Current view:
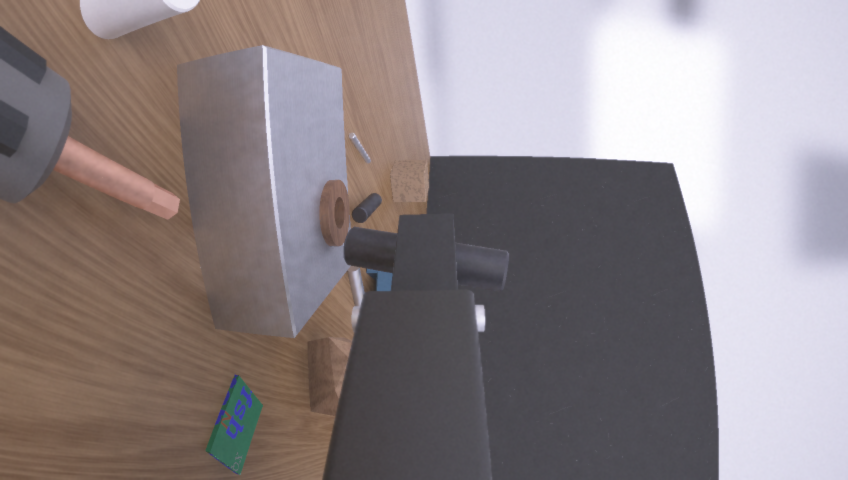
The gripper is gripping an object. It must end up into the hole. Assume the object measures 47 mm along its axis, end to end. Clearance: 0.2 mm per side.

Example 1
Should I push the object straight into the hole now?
Not yet. Swing the object's back end 8 deg up in the image and 2 deg away from the camera, pivoting on its tip. Move the object 10.9 mm up in the image and 30.1 mm away from the camera. Then slide it straight in.

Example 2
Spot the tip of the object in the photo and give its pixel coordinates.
(349, 245)

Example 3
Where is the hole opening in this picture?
(339, 212)

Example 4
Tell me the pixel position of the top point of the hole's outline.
(339, 197)

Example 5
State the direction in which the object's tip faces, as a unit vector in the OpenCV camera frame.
[-0.98, -0.16, 0.16]

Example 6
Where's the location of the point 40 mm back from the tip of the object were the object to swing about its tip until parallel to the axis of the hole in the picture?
(484, 247)

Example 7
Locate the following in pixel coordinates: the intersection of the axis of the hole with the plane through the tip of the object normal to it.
(374, 212)

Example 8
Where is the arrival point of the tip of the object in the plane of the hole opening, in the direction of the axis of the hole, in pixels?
(308, 245)

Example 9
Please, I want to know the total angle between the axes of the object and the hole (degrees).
9 deg
